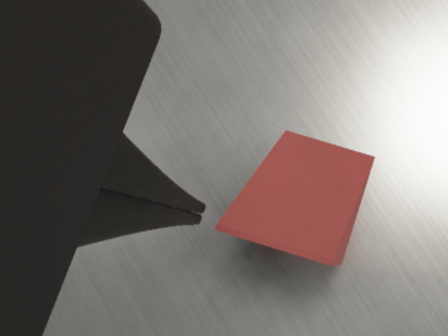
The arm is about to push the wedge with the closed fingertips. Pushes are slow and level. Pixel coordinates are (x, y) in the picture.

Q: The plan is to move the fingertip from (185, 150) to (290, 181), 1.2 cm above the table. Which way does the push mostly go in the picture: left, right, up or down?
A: right

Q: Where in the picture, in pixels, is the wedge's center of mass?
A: (302, 208)

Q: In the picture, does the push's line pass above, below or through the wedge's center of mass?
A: Above it

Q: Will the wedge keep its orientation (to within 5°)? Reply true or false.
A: false
